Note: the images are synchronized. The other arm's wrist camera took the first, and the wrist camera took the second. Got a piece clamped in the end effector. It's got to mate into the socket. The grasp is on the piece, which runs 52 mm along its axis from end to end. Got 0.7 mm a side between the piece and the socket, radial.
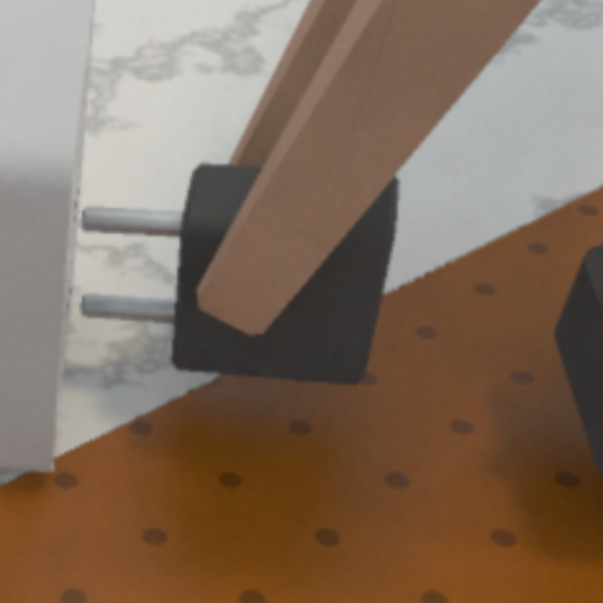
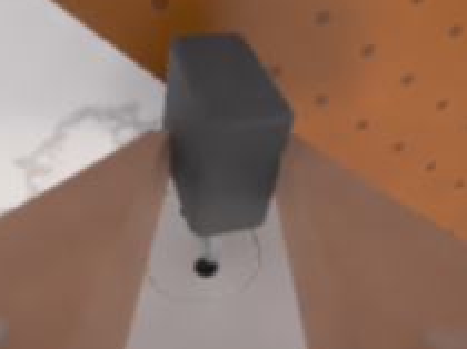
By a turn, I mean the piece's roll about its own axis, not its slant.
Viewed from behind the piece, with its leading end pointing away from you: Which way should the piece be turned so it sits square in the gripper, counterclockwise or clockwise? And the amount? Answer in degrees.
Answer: clockwise, 20°
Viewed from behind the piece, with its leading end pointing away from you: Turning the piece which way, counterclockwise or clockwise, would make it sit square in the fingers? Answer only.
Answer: clockwise
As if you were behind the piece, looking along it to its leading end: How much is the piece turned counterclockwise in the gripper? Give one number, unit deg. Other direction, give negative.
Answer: +20
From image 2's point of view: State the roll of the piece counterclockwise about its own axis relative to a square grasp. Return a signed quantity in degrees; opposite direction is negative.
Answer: +20
